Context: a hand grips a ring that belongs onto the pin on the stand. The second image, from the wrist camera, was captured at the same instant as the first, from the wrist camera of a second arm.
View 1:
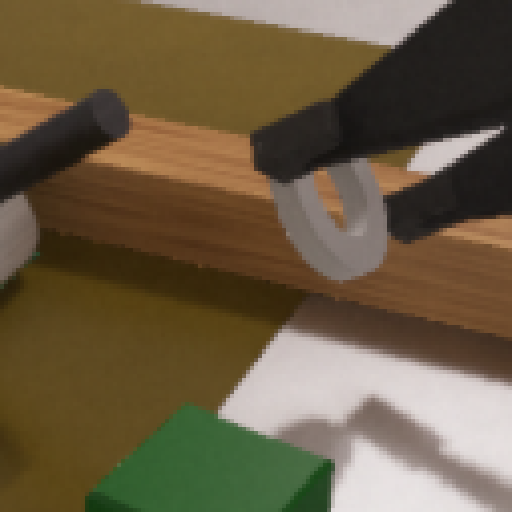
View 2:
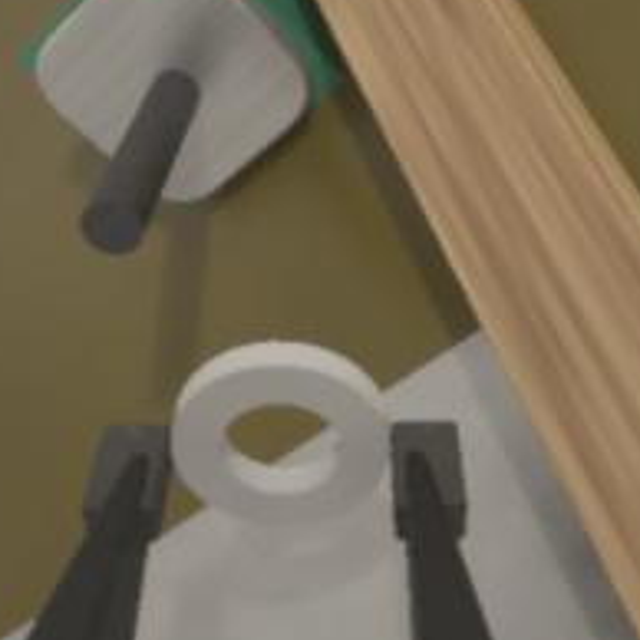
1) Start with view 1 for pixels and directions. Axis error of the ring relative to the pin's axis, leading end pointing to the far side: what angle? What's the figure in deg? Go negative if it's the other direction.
-3.4
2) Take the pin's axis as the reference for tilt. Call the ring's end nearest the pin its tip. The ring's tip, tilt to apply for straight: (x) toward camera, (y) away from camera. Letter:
y
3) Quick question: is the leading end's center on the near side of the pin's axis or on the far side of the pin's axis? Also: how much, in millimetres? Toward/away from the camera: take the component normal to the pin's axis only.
15.3 mm to the far side
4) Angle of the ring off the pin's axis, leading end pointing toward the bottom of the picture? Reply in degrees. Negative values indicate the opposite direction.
-1.7
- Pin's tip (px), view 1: [111, 113]
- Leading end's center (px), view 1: [317, 200]
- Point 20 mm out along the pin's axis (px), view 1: [181, 74]
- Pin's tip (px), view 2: [111, 228]
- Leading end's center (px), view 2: [282, 424]
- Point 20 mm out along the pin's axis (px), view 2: [79, 296]
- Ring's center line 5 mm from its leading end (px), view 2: [281, 446]
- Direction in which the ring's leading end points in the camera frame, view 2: [0.00, -0.58, 0.82]
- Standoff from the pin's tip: 25.5 mm
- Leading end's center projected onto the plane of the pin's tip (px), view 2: [299, 328]
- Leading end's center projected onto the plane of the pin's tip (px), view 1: [224, 242]
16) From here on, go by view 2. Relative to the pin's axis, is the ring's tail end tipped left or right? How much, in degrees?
3.5 degrees right
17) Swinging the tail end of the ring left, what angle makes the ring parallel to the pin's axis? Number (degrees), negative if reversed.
3.5
